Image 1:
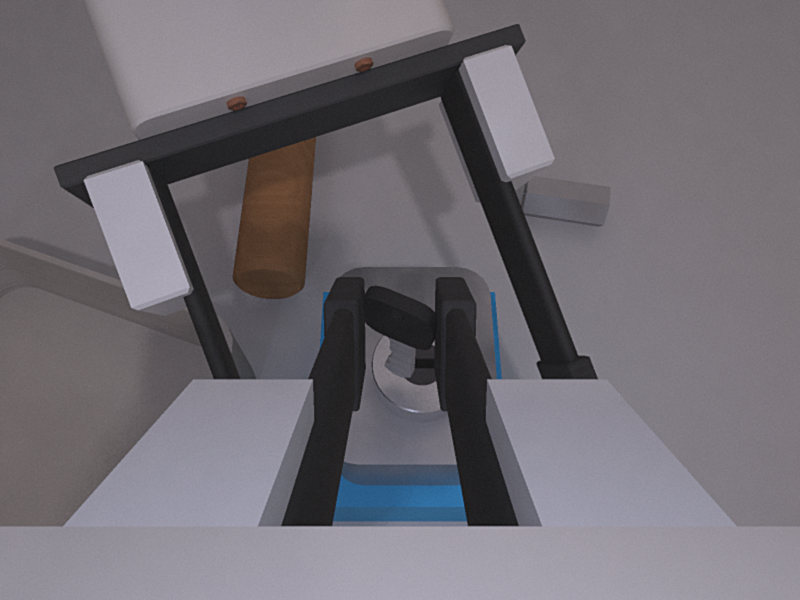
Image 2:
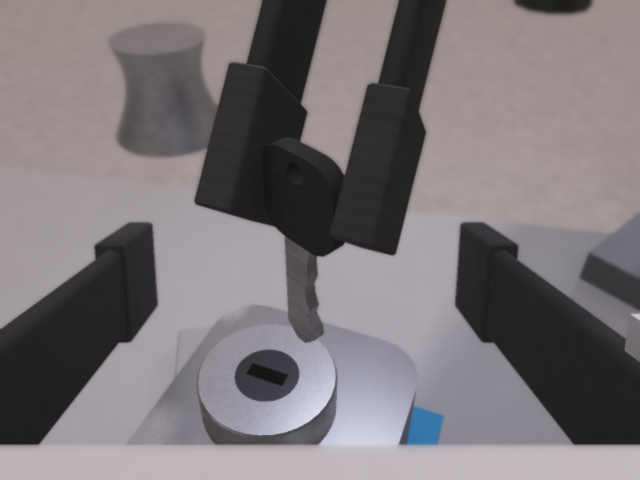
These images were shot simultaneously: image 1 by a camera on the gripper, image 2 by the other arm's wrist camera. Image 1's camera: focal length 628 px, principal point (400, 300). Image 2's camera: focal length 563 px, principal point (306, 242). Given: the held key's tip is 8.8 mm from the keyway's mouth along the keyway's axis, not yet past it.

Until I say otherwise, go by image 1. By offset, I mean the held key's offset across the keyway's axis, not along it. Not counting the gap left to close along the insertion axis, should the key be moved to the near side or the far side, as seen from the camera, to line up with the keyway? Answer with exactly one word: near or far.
far

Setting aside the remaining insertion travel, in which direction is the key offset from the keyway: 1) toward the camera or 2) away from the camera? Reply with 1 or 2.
1
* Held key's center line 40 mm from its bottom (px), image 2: (302, 173)
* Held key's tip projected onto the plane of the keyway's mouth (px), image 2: (306, 363)

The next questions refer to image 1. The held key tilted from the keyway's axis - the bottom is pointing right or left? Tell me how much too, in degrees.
0 degrees
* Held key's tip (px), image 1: (399, 371)
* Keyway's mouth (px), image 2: (267, 374)
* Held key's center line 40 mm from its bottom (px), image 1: (399, 309)
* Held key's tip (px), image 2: (306, 336)
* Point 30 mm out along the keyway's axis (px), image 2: (258, 270)
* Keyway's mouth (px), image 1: (421, 363)

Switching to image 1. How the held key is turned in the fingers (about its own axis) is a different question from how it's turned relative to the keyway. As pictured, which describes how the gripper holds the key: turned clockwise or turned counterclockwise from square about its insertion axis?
It's held turned clockwise from square.

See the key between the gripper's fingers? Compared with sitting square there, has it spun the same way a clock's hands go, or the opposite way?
It has spun the same way as a clock's hands, by 25°.
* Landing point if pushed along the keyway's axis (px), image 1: (399, 382)

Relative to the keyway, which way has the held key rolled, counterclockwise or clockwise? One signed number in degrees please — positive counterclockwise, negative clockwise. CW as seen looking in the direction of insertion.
-25
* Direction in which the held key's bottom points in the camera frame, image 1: [0.00, 0.46, 0.89]

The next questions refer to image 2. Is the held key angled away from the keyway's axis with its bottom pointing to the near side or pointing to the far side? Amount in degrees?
0 degrees
